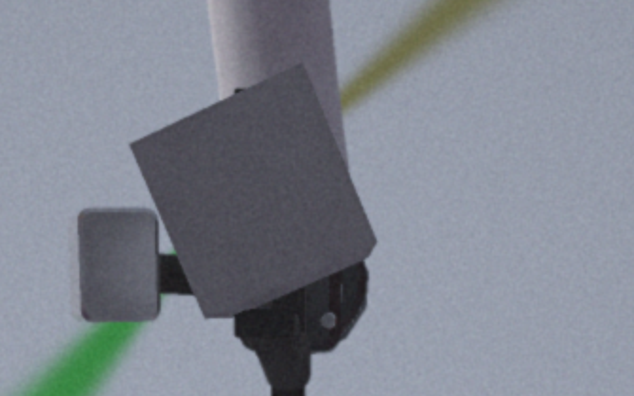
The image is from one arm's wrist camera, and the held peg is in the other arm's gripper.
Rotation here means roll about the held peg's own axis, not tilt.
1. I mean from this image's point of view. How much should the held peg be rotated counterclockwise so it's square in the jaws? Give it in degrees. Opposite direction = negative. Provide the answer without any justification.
-23
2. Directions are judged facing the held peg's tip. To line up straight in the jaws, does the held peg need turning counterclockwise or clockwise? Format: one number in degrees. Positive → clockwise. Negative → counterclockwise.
23
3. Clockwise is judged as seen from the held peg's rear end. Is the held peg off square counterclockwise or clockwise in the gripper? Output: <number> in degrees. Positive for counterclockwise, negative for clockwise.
-23
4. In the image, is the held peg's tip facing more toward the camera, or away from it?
toward
